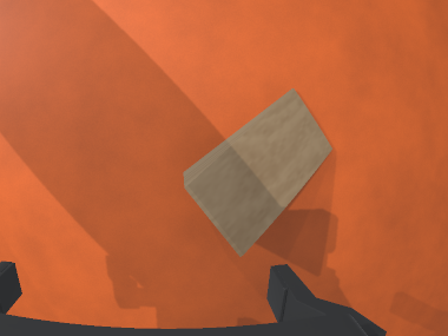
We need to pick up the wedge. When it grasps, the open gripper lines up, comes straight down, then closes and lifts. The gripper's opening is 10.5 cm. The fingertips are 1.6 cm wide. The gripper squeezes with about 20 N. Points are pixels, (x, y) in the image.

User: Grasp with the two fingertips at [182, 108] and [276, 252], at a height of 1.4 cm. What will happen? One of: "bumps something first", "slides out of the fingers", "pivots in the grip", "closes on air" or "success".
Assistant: success
